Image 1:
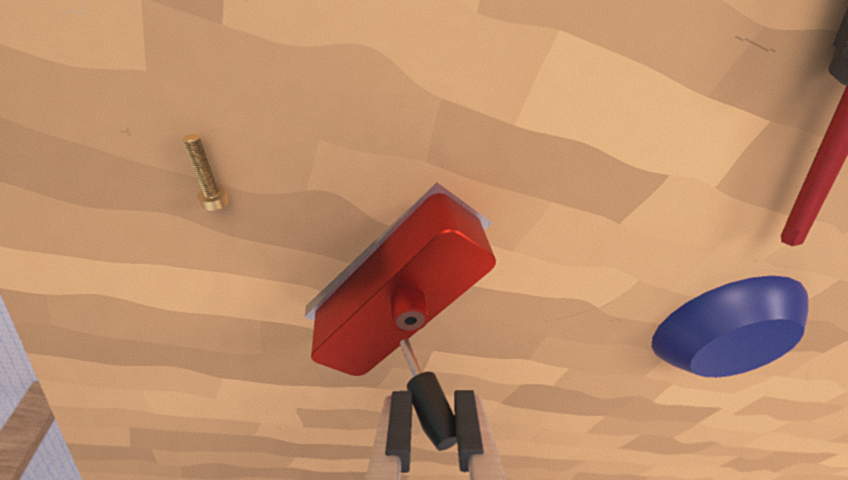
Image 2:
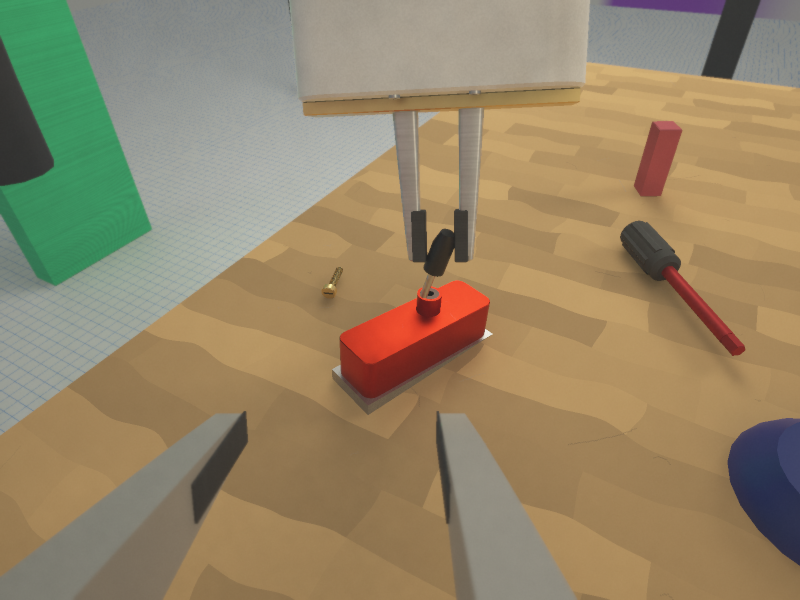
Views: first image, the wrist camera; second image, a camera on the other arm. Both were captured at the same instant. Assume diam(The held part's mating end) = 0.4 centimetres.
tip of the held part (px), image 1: [404, 341]
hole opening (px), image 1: [410, 320]
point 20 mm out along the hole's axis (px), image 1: [417, 367]
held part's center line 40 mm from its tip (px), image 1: [447, 442]
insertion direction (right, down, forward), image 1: [-0.13, -0.63, 0.77]
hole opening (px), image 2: [429, 293]
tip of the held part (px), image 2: [423, 296]
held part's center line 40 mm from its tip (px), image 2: [447, 233]
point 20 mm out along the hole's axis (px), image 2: [432, 262]
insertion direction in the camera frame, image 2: [-0.04, 0.80, 0.60]
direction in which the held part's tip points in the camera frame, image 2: [-0.27, 0.75, 0.60]
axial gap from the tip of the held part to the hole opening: 3.0 mm
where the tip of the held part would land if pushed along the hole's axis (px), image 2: [422, 301]
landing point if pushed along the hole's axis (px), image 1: [403, 335]

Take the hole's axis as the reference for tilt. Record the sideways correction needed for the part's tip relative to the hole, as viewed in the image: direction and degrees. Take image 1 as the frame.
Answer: Right, 14°

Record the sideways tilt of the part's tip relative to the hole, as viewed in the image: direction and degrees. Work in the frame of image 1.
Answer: Left, 14°

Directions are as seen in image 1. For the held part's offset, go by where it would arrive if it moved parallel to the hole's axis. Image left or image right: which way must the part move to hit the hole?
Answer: Image right

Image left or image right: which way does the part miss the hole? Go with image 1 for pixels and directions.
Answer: Image left

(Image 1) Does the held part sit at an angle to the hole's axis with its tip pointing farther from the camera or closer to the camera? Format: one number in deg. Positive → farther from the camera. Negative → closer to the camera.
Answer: -1

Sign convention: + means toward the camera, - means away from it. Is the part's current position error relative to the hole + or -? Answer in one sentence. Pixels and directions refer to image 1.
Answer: The error is -.

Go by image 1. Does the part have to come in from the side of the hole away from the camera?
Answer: Yes

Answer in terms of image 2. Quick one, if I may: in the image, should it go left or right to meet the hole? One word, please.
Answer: right

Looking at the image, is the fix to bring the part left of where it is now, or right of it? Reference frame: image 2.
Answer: The fix is to bring it right.
